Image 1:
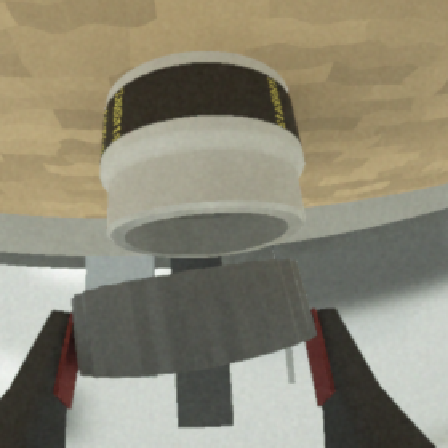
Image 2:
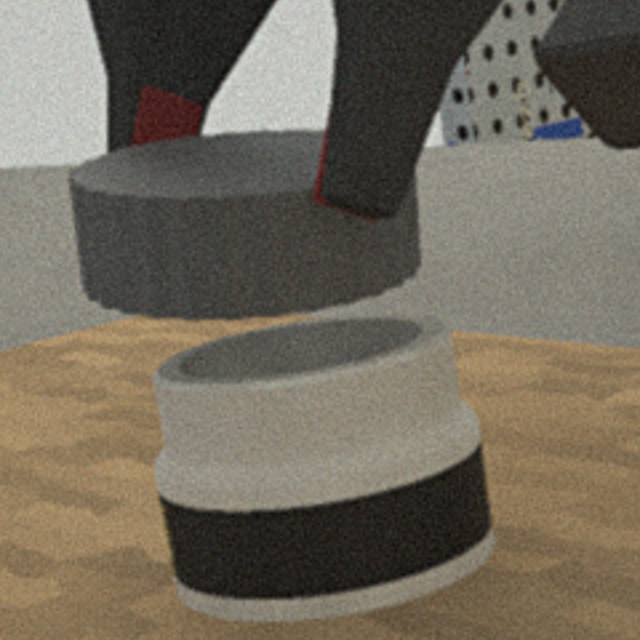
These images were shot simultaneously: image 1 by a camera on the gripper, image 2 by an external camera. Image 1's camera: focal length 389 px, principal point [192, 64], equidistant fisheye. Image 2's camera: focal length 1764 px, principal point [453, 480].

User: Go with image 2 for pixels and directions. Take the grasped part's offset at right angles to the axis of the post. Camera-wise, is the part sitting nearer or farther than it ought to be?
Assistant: farther
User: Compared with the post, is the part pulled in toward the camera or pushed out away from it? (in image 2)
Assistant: Pushed out
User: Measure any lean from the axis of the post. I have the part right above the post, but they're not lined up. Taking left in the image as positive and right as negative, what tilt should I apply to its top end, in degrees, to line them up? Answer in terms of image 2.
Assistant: 4°
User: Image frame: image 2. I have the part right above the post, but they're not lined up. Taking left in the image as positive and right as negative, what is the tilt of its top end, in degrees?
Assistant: -4°
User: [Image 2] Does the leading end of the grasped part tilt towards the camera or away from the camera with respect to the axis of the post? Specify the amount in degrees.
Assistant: away, 6°
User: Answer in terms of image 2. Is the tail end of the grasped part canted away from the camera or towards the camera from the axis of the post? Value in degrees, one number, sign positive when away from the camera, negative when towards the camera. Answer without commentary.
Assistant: -6
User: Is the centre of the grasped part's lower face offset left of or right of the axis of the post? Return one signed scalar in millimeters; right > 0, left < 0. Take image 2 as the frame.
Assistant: -6.4
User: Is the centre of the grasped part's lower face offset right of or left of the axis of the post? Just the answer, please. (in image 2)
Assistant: left
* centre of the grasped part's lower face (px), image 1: [185, 290]
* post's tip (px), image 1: [207, 238]
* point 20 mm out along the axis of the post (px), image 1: [212, 308]
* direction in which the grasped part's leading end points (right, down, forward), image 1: [-0.18, -0.75, 0.64]
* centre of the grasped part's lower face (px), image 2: [253, 273]
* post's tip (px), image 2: [301, 346]
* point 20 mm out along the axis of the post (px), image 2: [283, 238]
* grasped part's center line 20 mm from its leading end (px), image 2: [243, 164]
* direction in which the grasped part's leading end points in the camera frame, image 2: [0.05, 0.93, 0.36]
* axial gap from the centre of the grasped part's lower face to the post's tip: 14.0 mm
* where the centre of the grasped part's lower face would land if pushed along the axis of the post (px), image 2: [266, 348]
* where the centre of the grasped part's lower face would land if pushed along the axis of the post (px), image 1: [183, 242]
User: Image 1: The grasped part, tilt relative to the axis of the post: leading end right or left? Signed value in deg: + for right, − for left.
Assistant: -7
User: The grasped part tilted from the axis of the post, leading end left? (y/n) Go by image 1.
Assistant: yes
